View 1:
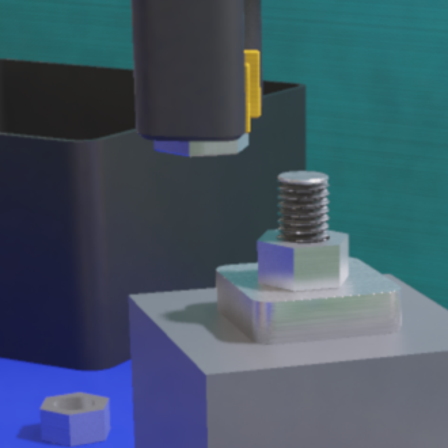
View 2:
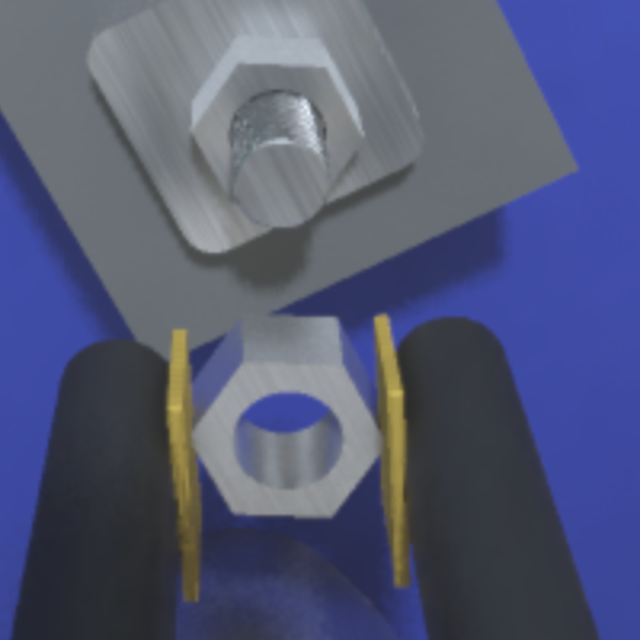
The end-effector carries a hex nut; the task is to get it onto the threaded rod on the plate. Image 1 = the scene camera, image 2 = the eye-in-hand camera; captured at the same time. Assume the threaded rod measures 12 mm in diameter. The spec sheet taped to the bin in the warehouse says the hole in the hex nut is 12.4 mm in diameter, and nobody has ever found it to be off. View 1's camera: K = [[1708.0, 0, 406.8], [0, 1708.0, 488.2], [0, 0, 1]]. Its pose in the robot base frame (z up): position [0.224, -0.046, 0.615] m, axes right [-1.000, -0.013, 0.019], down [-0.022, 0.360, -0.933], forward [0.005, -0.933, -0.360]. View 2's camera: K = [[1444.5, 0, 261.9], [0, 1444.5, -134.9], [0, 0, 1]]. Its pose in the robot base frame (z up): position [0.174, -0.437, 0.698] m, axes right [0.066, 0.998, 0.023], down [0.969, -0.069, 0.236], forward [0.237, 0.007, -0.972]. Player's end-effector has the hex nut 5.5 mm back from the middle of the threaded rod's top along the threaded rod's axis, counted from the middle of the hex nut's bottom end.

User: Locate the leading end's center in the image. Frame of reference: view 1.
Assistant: (201, 148)
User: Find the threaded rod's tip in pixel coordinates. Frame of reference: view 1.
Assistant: (303, 175)
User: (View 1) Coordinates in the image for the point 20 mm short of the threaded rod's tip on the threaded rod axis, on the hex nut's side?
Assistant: (302, 86)
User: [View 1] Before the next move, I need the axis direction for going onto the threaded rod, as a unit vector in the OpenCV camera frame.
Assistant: [-0.02, 0.93, 0.36]
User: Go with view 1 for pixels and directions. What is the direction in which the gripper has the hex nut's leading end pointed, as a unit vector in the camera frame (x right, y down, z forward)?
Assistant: [-0.02, 0.93, 0.36]
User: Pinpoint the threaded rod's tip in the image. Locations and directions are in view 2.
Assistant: (281, 185)
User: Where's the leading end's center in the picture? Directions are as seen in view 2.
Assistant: (284, 387)
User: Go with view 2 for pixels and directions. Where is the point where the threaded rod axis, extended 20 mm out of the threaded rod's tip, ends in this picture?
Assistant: (288, 271)
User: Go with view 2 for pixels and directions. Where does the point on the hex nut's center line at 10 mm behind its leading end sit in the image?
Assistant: (287, 439)
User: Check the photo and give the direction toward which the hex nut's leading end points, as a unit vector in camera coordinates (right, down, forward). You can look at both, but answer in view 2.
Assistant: [-0.02, -0.24, 0.97]
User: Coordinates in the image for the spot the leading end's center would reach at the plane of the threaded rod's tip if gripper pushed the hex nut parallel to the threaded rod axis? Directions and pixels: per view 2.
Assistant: (282, 360)
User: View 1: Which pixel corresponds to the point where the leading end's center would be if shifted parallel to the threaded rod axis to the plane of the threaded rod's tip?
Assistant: (202, 172)
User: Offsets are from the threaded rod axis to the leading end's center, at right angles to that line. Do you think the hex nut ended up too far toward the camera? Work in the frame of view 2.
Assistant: No
